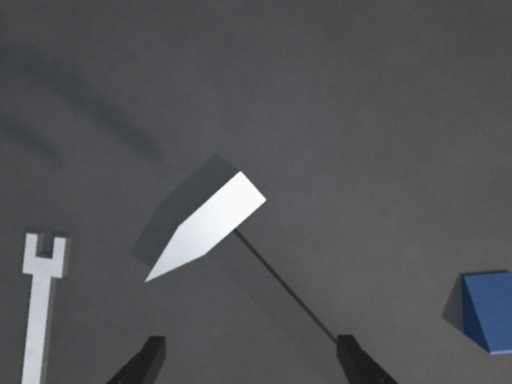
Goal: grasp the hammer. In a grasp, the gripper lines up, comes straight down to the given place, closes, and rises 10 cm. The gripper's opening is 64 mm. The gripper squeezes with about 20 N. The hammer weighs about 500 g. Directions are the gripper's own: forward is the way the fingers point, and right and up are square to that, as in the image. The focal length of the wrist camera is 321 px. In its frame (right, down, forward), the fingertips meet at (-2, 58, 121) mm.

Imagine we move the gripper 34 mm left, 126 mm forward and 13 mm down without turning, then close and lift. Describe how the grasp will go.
A finger hits the hammer on the way in.
